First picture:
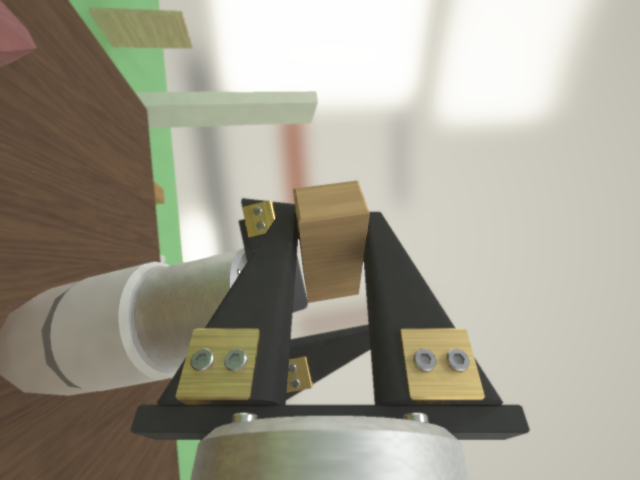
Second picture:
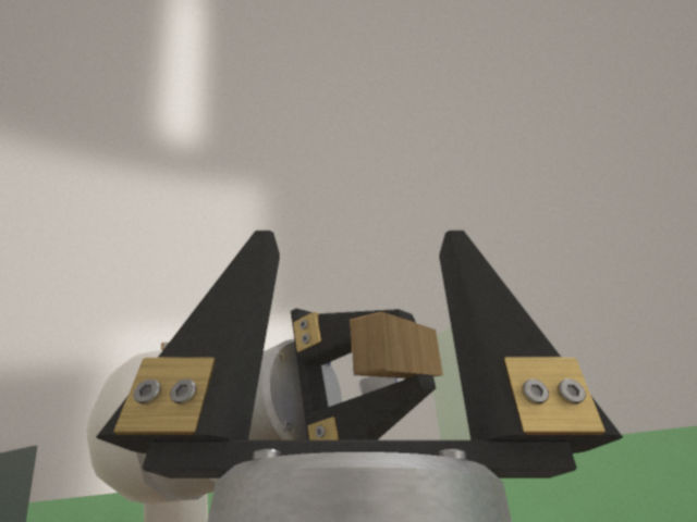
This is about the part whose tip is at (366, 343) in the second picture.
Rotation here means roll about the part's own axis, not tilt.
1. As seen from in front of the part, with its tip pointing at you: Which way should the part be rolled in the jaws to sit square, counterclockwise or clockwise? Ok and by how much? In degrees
Counterclockwise, 11°
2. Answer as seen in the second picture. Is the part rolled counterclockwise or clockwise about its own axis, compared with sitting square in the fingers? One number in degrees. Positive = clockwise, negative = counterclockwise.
11
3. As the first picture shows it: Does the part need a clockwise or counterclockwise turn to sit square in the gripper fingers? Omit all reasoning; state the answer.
Clockwise
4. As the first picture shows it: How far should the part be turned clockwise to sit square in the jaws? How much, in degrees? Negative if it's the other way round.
11
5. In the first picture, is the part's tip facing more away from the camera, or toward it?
Away
